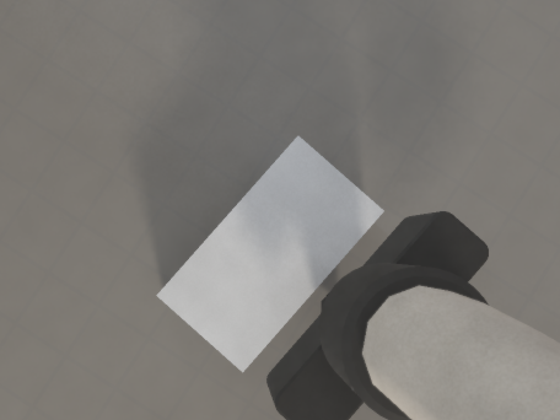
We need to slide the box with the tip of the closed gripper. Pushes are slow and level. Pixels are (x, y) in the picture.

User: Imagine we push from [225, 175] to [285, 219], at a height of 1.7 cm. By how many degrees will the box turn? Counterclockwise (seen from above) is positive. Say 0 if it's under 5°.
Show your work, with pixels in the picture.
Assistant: In the picture, it goes mostly right.
The center of mass is at [267, 252].
The push's line passes above the center of mass.
Pushing right, above the center of mass, turns it clockwise.
Answer: -22
